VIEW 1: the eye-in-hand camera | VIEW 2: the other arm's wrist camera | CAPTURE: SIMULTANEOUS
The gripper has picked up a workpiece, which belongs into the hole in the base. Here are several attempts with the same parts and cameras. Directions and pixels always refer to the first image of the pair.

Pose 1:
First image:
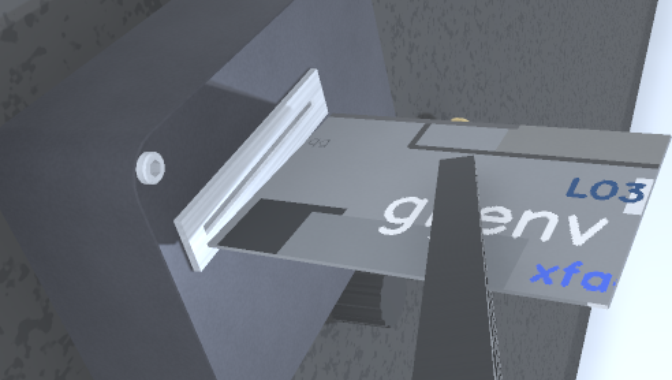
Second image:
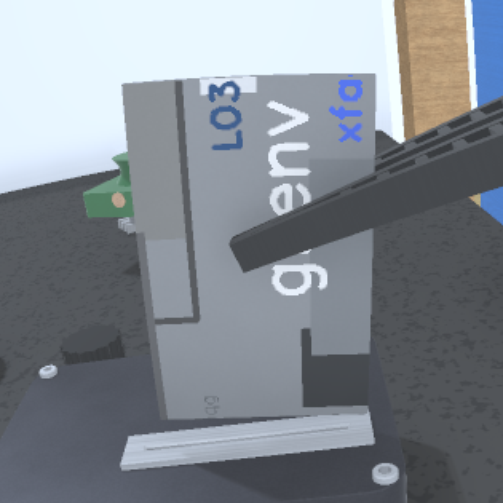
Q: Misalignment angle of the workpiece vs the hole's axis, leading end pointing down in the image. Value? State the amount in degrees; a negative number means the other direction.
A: -2

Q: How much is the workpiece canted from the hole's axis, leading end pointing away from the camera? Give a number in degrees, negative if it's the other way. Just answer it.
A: 5

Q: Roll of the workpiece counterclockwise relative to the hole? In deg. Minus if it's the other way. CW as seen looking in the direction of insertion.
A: 0

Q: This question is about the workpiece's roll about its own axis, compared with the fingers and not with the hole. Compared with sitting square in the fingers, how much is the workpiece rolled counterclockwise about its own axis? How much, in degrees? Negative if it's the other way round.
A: 0

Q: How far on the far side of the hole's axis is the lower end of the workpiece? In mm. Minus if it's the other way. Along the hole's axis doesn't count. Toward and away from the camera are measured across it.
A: -5
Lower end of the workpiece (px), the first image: (275, 173)
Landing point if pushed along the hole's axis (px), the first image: (253, 171)
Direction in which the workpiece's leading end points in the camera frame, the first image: [-0.90, -0.08, 0.42]
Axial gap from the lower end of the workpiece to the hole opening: 6 mm

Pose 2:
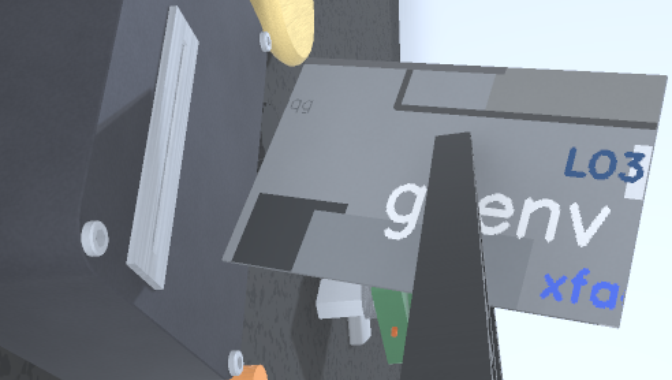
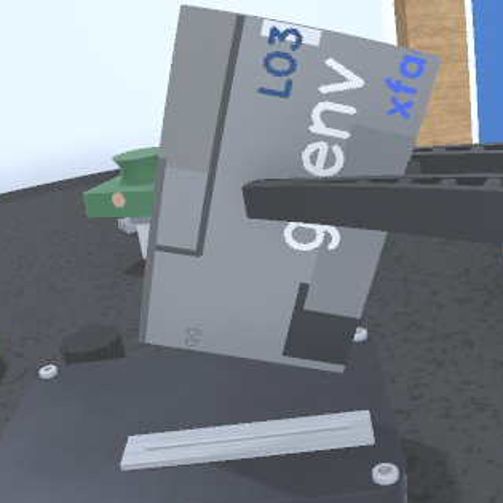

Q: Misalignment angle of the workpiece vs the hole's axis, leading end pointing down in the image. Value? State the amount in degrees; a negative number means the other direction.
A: -9

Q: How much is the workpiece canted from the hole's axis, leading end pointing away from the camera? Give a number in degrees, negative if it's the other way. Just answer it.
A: 19

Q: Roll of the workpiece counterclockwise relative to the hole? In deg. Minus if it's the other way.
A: 0

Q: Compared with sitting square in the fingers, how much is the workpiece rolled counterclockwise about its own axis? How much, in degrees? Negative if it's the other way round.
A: 26

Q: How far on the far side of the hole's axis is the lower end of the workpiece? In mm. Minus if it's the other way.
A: 5
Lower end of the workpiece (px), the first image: (267, 153)
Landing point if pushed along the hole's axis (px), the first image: (182, 161)
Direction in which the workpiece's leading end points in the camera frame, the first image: [-0.91, -0.10, 0.39]
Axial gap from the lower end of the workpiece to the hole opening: 20 mm

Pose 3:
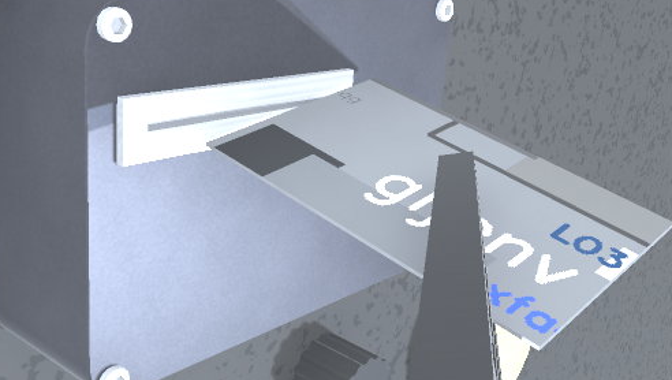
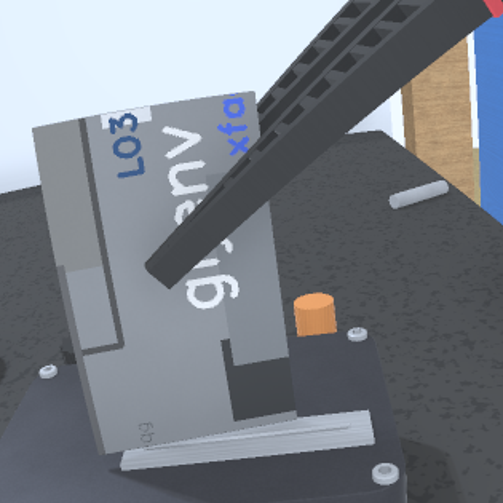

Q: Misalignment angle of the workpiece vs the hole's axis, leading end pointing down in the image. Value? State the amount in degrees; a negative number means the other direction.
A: -8

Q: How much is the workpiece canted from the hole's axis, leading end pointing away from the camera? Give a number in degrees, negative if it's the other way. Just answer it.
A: -3

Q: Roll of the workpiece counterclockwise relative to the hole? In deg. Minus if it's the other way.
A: 10

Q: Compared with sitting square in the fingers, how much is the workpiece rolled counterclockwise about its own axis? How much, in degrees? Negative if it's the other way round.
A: -12

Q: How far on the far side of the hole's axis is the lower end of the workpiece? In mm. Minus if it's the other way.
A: 12
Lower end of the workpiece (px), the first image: (297, 108)
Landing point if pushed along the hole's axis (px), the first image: (293, 106)
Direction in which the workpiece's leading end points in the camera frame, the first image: [-0.78, -0.41, 0.47]
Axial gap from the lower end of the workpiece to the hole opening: 1 mm

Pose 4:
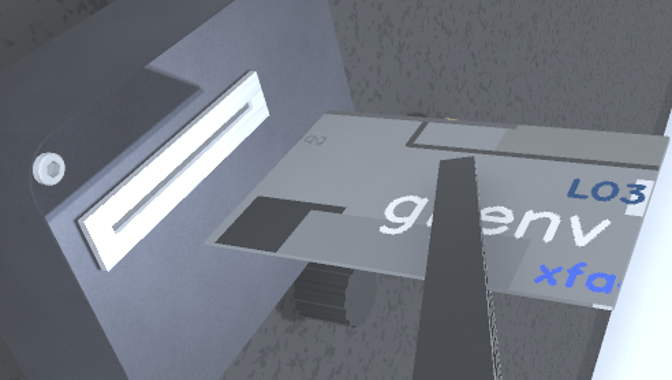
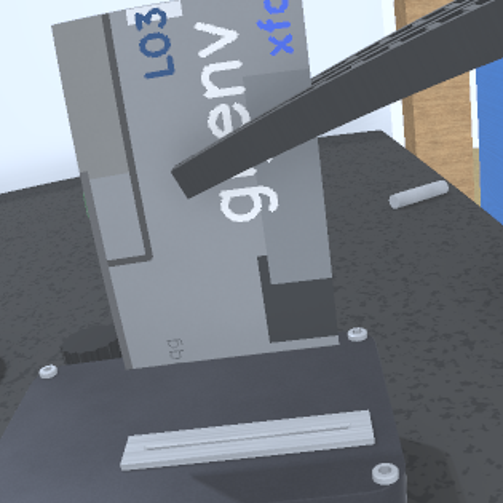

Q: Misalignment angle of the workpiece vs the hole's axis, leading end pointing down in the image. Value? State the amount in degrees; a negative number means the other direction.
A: 0

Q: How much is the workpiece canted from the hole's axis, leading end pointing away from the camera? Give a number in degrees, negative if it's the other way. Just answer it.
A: 0

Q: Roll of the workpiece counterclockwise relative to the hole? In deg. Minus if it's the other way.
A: 0

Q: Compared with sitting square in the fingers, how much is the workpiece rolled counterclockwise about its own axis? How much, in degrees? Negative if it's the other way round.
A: 0

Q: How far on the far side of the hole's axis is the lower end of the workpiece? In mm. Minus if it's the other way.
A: 0
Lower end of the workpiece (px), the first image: (272, 170)
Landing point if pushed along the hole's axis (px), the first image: (189, 161)
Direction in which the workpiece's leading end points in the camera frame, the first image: [-0.91, -0.10, 0.39]
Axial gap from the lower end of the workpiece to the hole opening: 24 mm

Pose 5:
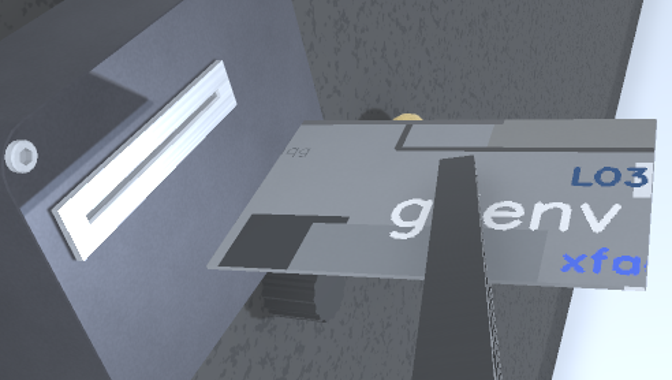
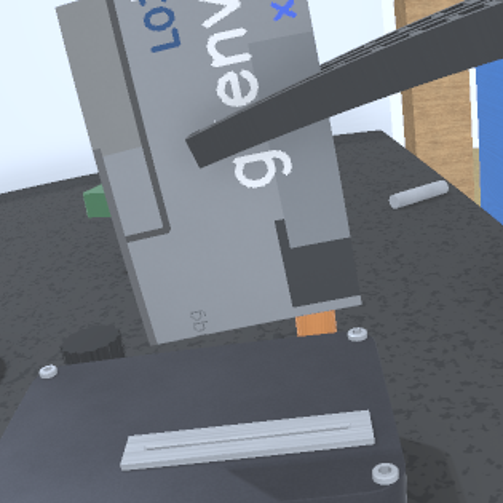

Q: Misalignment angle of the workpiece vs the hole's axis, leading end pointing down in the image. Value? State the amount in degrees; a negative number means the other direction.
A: 2

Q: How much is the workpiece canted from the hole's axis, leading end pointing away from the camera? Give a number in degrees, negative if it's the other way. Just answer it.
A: -3

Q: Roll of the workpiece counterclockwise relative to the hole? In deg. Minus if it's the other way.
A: 1

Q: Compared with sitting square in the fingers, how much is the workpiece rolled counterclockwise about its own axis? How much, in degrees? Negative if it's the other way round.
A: 1

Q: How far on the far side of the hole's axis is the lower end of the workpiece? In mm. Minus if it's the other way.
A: -3
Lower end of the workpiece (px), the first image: (260, 186)
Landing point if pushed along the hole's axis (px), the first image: (150, 179)
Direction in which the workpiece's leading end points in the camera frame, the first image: [-0.96, -0.01, 0.28]
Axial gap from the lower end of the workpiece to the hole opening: 30 mm

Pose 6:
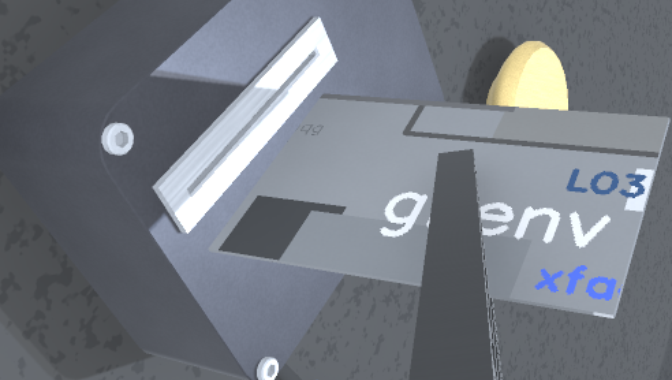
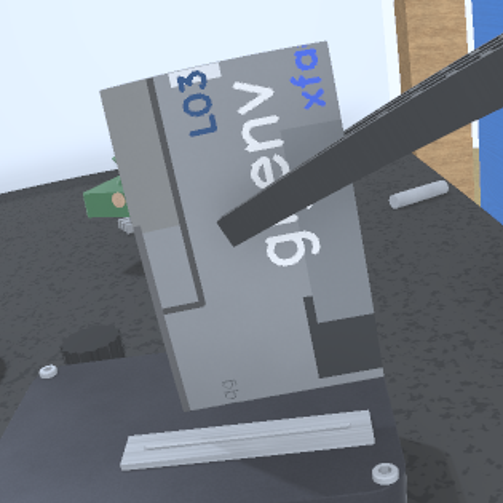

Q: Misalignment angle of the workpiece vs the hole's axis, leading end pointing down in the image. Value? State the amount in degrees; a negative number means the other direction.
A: -1

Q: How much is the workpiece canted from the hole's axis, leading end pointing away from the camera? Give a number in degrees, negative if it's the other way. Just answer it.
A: -6

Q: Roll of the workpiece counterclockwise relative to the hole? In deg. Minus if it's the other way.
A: 0

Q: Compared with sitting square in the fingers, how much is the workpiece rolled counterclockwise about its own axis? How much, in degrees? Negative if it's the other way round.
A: 8

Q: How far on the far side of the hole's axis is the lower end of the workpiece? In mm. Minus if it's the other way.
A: -5
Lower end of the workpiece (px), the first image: (270, 165)
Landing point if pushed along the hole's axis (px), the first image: (242, 162)
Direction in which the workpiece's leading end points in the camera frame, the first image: [-0.91, -0.10, 0.39]
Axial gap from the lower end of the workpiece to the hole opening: 9 mm
